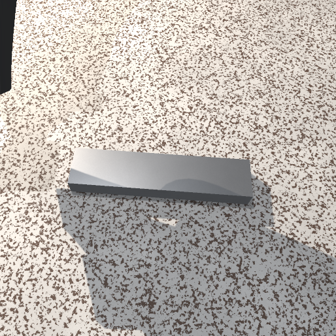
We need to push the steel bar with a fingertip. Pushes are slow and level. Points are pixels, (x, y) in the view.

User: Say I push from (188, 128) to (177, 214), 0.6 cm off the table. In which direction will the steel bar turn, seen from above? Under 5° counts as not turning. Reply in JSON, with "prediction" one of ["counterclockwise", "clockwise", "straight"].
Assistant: {"prediction": "clockwise"}

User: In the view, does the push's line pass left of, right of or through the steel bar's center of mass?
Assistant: Right of it

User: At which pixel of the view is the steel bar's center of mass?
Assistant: (159, 175)

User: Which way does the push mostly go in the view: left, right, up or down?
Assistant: down
